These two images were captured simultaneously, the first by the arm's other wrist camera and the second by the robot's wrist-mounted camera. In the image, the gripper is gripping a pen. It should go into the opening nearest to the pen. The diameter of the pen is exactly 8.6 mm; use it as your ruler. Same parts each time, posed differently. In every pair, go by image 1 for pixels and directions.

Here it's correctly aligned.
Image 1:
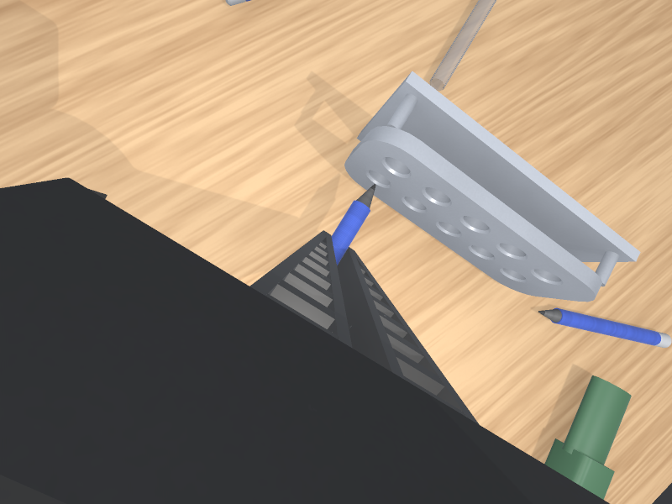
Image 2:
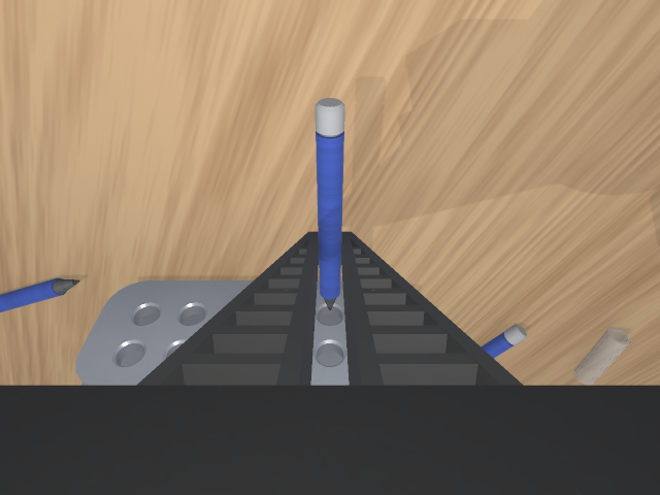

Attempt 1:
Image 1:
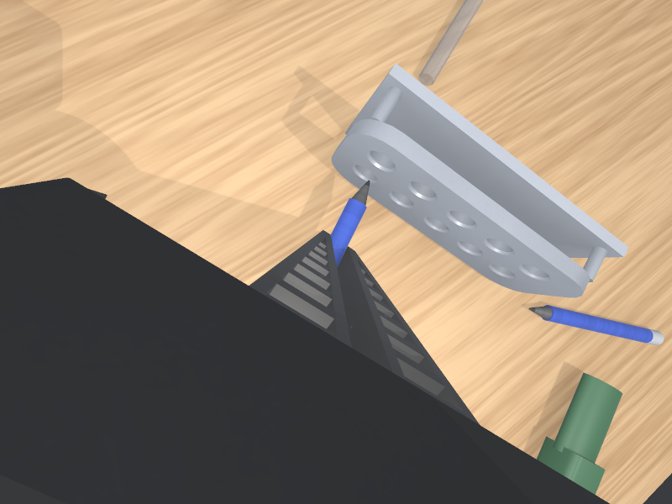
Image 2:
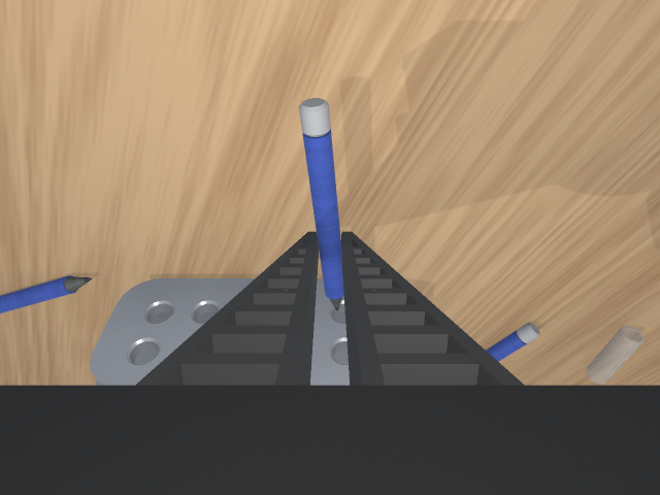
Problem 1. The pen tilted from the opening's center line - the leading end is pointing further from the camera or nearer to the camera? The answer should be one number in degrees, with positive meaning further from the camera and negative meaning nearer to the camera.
-1

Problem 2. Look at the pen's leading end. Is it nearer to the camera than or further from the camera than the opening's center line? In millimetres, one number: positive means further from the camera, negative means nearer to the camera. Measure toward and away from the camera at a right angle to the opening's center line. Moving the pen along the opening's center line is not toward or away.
0.5
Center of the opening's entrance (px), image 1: (364, 174)
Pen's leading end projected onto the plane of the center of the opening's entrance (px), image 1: (370, 178)

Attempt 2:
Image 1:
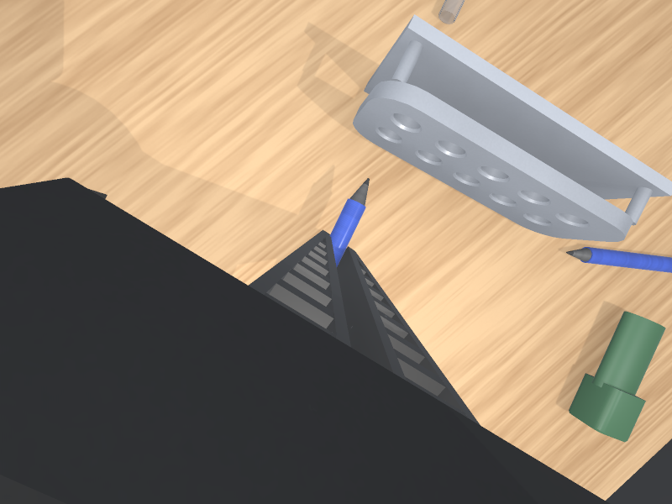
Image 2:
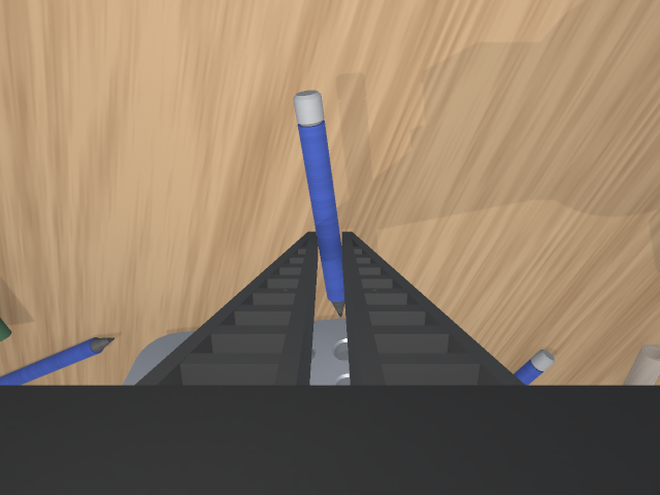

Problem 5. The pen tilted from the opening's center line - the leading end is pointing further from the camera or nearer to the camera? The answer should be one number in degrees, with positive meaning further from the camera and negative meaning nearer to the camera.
0

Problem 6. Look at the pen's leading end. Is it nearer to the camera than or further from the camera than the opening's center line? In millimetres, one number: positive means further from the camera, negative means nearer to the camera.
0.0
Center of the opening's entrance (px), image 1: (389, 135)
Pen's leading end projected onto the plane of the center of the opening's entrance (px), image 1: (389, 135)

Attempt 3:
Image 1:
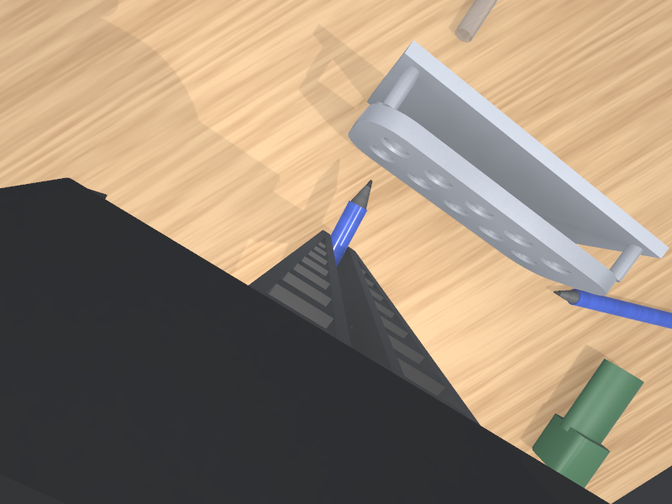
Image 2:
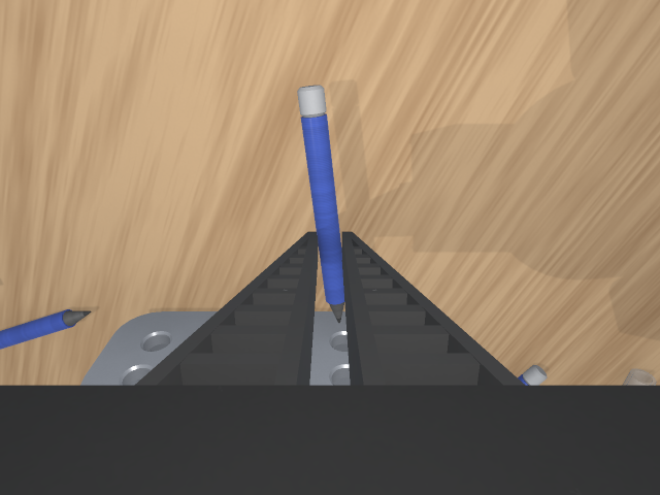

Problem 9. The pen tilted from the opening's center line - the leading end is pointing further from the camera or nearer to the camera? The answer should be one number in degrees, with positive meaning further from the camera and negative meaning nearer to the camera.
-5

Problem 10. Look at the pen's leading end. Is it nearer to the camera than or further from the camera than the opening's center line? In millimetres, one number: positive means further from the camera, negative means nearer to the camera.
-1.1
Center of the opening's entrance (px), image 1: (381, 154)
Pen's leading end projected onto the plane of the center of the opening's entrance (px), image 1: (387, 157)
